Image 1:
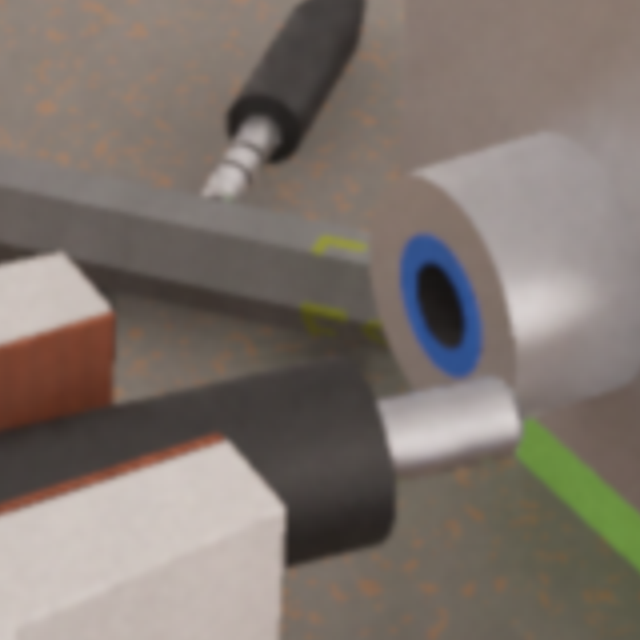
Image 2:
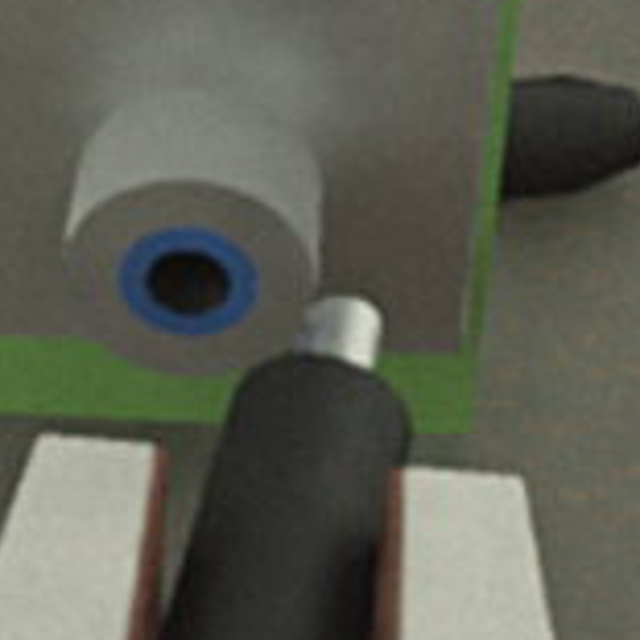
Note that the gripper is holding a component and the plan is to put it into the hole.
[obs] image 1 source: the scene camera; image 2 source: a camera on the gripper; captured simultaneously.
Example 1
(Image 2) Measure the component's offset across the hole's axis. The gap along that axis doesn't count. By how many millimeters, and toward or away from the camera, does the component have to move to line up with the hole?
0.7 mm toward the camera.
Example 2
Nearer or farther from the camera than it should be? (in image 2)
farther
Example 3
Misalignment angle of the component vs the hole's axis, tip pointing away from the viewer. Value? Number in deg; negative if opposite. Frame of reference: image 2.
0
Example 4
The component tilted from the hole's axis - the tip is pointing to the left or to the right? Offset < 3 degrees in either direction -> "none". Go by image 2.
right
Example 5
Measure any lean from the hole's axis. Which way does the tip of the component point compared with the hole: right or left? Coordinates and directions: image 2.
Right
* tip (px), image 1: (510, 414)
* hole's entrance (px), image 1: (440, 305)
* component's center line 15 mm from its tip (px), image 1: (298, 463)
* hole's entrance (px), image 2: (188, 282)
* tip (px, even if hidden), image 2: (346, 319)
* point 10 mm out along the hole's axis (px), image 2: (176, 376)
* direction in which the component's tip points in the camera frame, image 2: [0.21, -0.66, 0.72]
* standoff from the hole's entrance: 1.9 mm
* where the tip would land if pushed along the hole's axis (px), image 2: (346, 302)
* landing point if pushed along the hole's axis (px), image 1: (534, 406)
